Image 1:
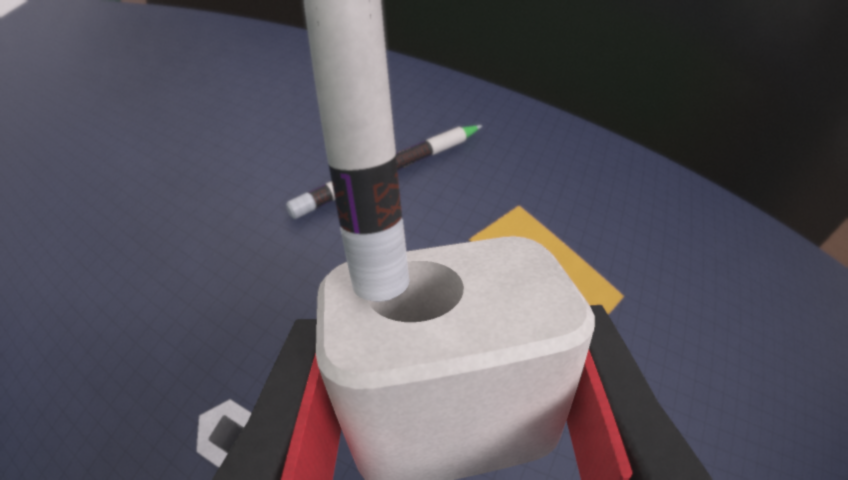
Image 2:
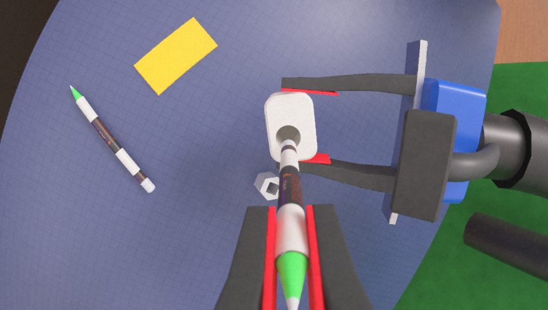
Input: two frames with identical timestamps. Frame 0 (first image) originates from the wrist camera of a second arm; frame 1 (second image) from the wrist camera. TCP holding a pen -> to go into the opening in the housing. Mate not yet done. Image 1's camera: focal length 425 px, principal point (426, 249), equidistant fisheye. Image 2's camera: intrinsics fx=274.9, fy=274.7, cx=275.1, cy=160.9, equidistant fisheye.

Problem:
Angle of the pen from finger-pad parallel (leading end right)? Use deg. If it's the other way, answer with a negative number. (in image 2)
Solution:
0.0

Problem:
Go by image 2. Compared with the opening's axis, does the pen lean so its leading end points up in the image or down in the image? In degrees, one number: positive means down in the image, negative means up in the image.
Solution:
-0.3

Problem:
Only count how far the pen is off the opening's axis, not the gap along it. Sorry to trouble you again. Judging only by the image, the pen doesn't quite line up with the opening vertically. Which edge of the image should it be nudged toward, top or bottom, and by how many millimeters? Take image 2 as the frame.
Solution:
Top, 5.1 mm

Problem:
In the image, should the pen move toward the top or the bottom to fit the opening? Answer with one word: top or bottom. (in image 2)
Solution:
top

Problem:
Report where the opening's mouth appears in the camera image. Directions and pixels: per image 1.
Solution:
(414, 288)

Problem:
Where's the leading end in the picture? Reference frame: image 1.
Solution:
(381, 287)

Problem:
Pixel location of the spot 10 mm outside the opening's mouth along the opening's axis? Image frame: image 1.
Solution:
(409, 234)

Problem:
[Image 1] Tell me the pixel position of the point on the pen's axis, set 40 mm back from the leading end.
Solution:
(343, 11)

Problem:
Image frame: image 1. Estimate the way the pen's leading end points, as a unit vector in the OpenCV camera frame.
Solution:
[0.07, 0.83, 0.55]

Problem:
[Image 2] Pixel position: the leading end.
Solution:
(288, 146)

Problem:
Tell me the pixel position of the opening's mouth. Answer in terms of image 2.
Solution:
(288, 137)

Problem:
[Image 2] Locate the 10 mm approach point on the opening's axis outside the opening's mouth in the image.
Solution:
(288, 141)

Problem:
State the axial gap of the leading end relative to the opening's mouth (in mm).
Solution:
0.9 mm

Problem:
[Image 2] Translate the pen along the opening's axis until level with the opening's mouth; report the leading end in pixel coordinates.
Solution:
(288, 145)

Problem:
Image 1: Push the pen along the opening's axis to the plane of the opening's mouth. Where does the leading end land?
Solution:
(382, 292)
